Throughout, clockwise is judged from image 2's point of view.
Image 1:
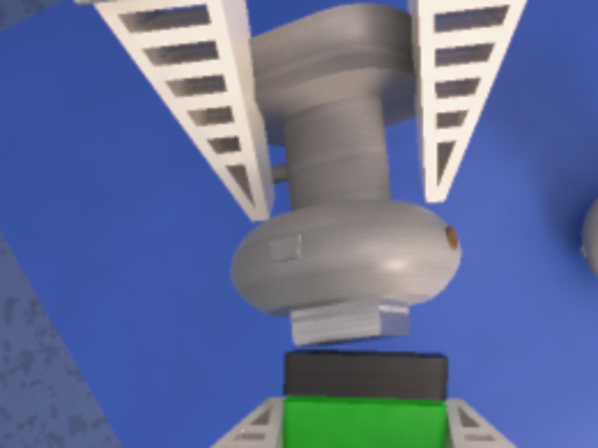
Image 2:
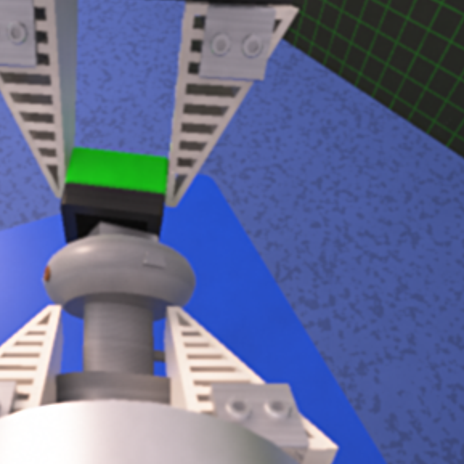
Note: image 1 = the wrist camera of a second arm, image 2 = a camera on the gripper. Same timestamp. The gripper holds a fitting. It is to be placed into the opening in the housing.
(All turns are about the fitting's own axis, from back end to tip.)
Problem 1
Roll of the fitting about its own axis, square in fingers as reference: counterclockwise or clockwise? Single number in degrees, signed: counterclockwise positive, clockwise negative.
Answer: -25

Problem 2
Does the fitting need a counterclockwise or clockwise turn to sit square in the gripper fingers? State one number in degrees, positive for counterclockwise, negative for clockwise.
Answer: 25
